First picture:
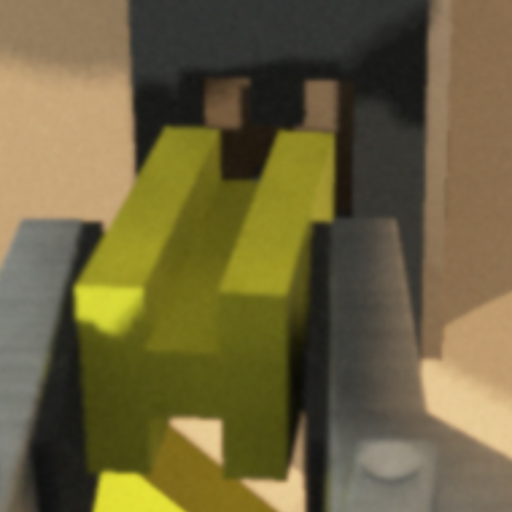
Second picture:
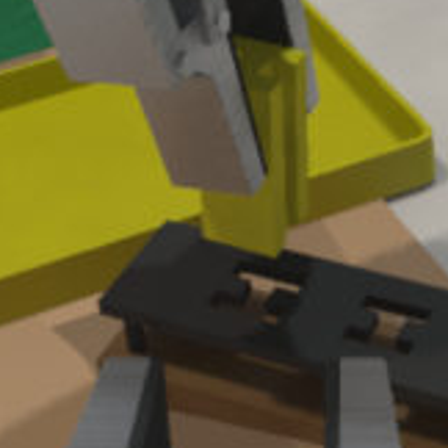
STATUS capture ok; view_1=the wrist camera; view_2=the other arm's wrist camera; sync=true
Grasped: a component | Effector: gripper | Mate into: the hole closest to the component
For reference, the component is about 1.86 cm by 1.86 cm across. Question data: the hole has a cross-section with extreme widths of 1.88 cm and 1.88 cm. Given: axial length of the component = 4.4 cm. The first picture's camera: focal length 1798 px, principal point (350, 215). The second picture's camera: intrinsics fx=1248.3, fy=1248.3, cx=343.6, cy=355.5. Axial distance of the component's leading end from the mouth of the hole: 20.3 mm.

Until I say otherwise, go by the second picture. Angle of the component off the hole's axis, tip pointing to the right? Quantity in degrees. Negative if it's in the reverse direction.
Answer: -2
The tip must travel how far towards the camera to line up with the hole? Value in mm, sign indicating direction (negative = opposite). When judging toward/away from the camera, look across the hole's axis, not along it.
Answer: 0.0
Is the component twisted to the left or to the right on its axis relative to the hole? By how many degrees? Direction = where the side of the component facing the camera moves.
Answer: 0°
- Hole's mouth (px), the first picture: (276, 152)
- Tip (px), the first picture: (250, 208)
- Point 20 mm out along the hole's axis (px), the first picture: (257, 217)
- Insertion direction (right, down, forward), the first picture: [0.07, -0.40, 0.91]
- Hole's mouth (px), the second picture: (257, 290)
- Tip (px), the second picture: (256, 225)
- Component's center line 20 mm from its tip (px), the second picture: (253, 155)
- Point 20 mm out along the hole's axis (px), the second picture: (251, 226)
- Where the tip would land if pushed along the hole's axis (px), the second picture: (262, 289)
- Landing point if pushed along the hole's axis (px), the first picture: (271, 143)
